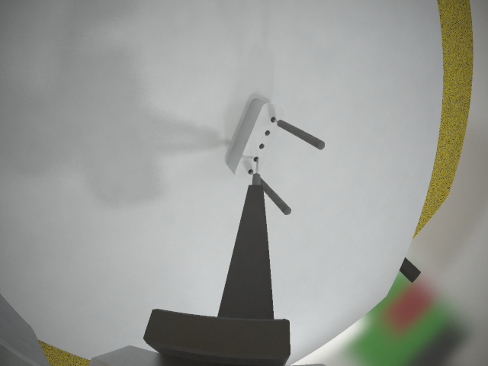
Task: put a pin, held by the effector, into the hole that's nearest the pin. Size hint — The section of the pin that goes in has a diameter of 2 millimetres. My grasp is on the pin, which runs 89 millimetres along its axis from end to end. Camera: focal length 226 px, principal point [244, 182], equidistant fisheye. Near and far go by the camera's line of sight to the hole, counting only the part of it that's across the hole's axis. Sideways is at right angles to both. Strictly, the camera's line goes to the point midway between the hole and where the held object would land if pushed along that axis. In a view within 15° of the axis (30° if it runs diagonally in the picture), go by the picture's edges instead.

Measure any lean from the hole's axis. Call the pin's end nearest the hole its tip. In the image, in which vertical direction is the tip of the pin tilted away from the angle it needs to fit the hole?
Up
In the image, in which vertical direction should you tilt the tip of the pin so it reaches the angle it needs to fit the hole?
Down
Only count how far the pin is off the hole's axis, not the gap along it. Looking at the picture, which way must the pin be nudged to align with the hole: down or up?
Down
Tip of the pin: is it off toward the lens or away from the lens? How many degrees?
Away from the lens, 20°
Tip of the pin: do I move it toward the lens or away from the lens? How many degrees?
Toward the lens, 20°
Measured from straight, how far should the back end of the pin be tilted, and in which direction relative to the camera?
20°, away from the camera
